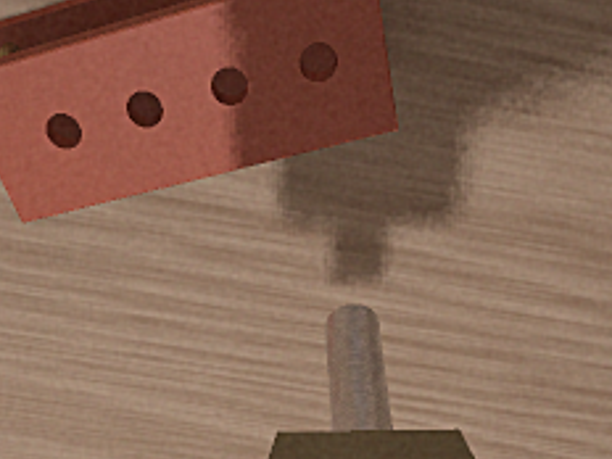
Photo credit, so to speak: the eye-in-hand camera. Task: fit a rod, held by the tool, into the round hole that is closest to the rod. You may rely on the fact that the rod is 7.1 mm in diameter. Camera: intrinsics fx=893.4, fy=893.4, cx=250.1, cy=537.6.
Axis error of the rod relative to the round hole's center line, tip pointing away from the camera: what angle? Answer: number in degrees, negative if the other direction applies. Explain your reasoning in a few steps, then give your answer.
Tip at [351, 326]
10 mm back along its center line: [356, 377]
If it were straight, that would be at [354, 375]
The difference has a component of 2.5 px away from the camera
At about 6.37 px/mm, that's 2.5 / 6.37 = 0.4 mm
Its back end leans asin(0.4 / 10) = 2° that way, so its tip points towards the camera
Answer: -2
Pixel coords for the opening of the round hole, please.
[318, 62]
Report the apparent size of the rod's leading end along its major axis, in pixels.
55
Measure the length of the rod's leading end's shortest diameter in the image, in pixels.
43
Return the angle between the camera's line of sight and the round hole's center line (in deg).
21
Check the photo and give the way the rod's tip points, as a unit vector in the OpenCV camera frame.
[0.01, -0.78, 0.62]
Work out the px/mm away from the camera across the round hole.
5.5
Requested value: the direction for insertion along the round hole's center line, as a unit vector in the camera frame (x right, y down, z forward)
[0.04, -0.76, 0.65]
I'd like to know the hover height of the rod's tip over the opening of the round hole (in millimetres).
84.4
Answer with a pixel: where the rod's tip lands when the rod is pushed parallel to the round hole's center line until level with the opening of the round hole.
[336, 61]
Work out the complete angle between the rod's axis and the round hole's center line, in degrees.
3
